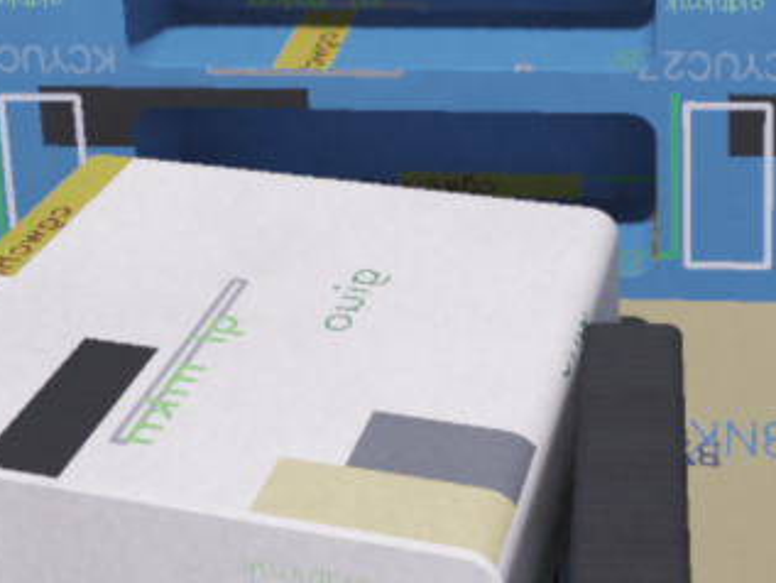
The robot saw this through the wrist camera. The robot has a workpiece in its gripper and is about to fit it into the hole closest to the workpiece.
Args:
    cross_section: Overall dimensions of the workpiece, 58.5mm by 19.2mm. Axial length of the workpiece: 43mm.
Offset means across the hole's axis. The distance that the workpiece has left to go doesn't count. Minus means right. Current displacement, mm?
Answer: 2.8 mm
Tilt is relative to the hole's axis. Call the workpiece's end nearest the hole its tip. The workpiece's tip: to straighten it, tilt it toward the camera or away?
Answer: Away, by 4°.
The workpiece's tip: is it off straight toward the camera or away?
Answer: Toward, by 4°.
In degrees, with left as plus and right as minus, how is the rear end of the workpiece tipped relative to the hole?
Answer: +9°
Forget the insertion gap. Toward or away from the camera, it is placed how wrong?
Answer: Too far away from the camera
